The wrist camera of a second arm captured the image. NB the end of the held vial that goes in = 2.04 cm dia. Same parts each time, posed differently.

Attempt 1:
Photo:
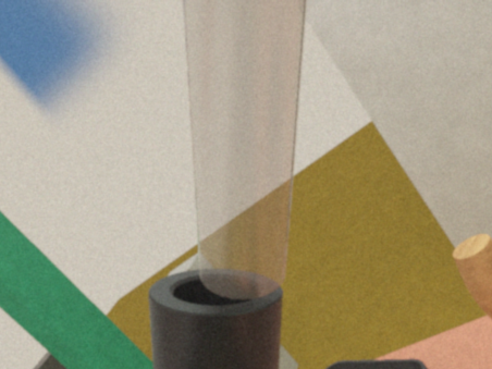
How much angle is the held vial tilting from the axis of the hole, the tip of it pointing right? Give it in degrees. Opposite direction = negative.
1
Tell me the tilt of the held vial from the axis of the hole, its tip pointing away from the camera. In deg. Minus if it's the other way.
18
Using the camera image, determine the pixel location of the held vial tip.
(242, 275)
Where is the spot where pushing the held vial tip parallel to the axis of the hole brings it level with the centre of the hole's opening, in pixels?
(242, 290)

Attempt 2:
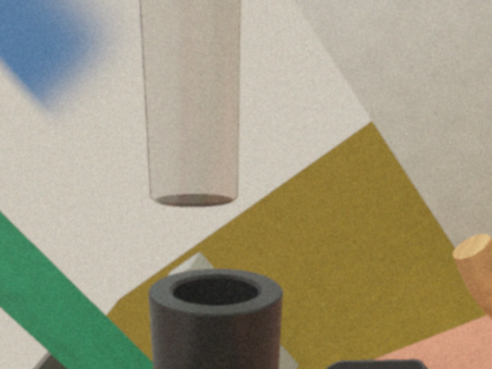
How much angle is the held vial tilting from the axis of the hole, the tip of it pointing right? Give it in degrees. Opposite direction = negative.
0
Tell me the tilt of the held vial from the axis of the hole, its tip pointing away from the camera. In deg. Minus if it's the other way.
-1
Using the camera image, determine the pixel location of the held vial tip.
(194, 200)
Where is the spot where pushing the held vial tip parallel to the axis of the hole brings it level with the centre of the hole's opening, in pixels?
(196, 286)

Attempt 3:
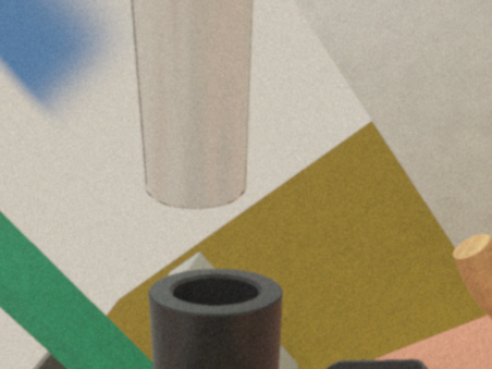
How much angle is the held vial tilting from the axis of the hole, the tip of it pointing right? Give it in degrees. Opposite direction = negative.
0
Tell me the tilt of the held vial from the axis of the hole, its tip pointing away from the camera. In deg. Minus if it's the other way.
12
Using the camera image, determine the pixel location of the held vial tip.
(196, 191)
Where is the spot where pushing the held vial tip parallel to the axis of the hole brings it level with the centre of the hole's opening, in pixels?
(198, 306)
